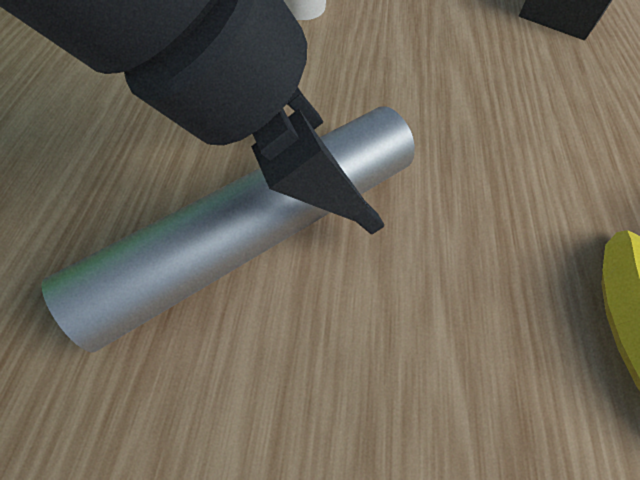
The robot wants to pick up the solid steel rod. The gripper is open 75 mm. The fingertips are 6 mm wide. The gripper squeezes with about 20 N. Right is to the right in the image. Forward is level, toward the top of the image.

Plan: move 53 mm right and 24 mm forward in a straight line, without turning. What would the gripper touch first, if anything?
Nothing
